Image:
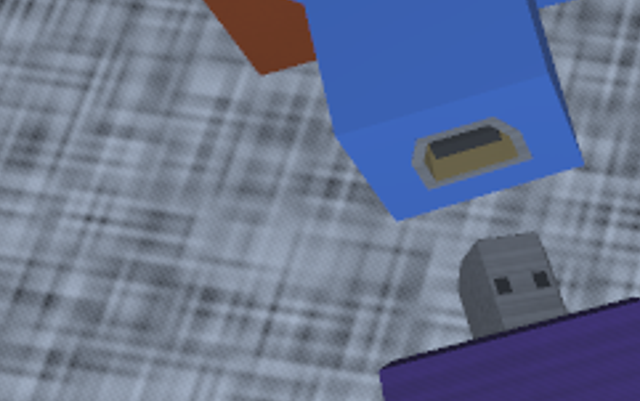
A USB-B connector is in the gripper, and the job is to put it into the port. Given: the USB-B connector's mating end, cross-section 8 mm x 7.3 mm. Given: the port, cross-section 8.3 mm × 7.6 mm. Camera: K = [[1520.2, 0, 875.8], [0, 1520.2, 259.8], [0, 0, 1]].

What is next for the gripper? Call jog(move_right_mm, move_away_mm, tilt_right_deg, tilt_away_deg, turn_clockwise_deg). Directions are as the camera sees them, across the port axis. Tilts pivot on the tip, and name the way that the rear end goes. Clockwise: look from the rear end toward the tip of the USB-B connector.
jog(-0.4, -2.8, -3, 9, -21)
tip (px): (502,257)
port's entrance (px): (468,151)
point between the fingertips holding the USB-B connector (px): (552,388)
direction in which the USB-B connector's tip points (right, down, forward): [-0.38, -0.78, 0.49]
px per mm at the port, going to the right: 10.8
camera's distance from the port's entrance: 15.0 cm
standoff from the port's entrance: 10 mm
